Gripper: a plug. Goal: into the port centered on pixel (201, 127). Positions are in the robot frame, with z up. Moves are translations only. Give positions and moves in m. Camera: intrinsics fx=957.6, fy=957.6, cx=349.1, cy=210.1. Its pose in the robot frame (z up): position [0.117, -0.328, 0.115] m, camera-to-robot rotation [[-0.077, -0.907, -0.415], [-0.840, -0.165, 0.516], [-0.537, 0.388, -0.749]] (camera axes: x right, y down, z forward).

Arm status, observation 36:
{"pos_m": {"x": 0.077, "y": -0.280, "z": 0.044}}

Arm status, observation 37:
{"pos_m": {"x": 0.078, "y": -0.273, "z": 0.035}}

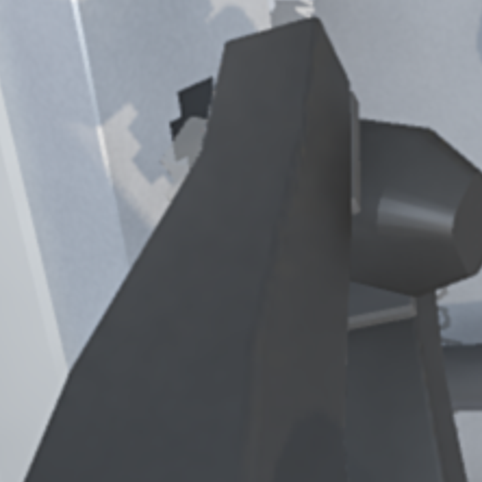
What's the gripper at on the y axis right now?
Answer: -0.273 m

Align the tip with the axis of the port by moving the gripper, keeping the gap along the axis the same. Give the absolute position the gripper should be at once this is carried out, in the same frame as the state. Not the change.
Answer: {"x": 0.078, "y": -0.273, "z": 0.024}

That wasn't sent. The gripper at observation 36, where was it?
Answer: {"x": 0.077, "y": -0.280, "z": 0.044}
